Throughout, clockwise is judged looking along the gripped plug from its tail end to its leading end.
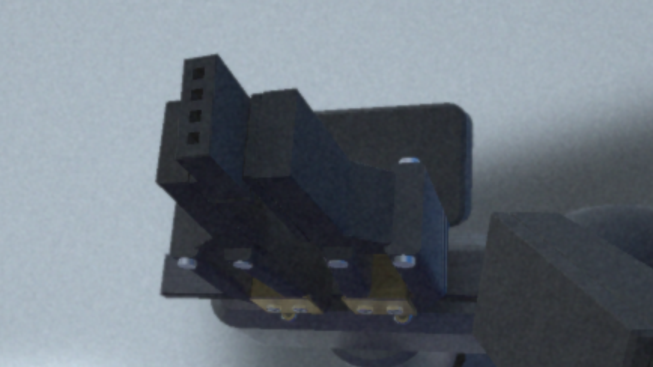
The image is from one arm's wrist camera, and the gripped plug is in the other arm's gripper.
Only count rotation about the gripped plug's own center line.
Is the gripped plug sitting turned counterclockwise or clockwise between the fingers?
clockwise
